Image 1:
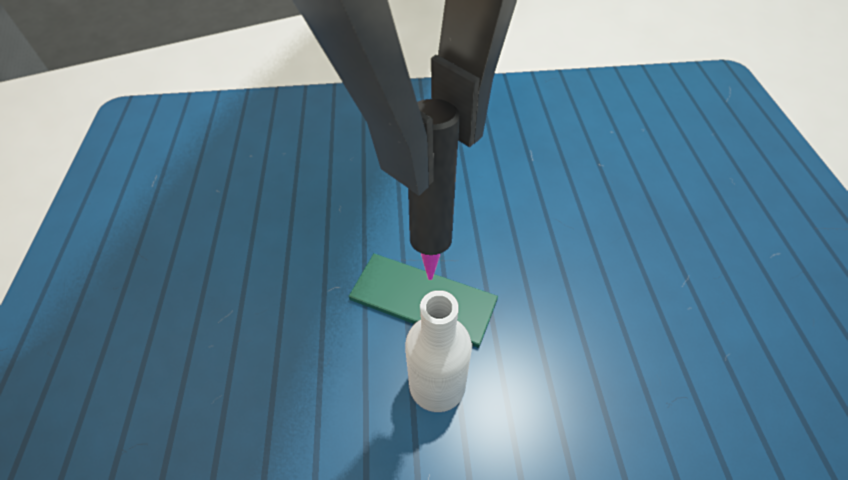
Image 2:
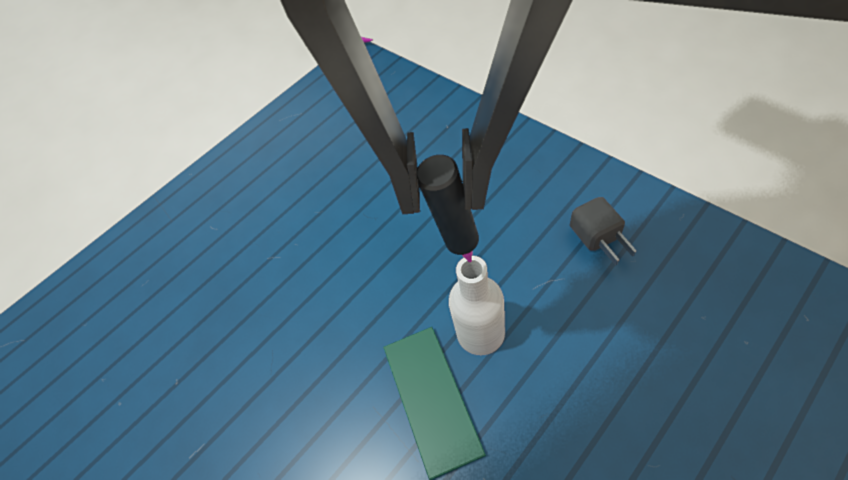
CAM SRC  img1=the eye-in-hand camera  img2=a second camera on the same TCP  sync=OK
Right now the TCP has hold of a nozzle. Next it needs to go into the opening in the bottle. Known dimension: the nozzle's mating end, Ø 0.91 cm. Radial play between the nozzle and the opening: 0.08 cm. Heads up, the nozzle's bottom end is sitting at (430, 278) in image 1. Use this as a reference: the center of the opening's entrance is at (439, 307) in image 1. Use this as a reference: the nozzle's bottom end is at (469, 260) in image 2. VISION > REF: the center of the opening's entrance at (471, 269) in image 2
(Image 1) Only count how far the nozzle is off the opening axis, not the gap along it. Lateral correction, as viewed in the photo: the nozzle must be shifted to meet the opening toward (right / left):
Right

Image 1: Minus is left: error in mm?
-3.5 mm

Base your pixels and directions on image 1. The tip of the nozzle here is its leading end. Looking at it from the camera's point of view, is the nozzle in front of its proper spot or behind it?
behind

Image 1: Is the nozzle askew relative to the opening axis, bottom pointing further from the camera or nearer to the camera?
nearer
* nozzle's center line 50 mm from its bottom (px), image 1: (431, 172)
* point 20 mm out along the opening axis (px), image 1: (439, 280)
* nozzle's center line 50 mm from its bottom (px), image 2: (448, 203)
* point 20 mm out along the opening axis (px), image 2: (468, 248)
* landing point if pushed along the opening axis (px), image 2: (472, 277)
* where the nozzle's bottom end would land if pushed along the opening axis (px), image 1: (430, 300)

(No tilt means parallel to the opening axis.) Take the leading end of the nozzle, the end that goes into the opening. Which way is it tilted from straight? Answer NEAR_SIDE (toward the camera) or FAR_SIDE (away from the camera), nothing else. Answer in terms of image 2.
FAR_SIDE

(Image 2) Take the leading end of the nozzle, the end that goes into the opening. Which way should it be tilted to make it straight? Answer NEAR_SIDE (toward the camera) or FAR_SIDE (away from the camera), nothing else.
NEAR_SIDE
